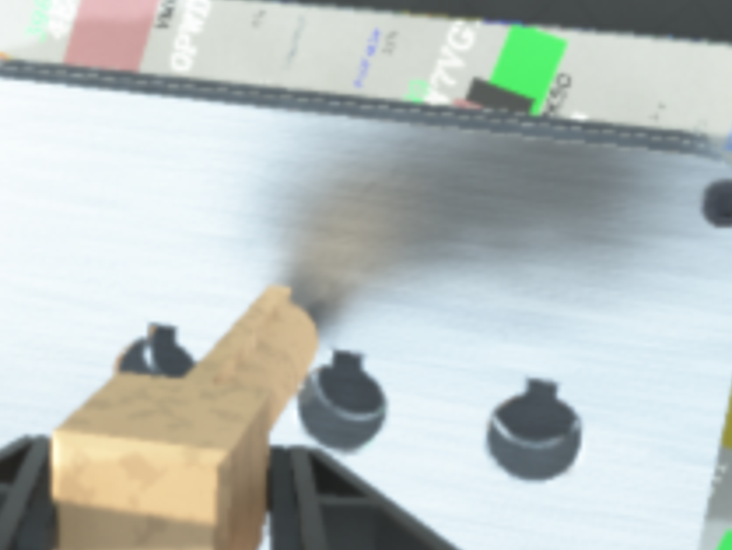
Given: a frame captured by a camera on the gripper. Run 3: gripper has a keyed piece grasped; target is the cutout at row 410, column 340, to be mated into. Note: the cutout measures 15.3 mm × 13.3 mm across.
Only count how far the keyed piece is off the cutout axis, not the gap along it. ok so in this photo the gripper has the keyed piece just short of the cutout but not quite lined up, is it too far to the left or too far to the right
too far to the left
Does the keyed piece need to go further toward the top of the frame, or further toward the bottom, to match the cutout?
Further toward the bottom
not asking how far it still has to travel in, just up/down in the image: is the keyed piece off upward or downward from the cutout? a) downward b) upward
b
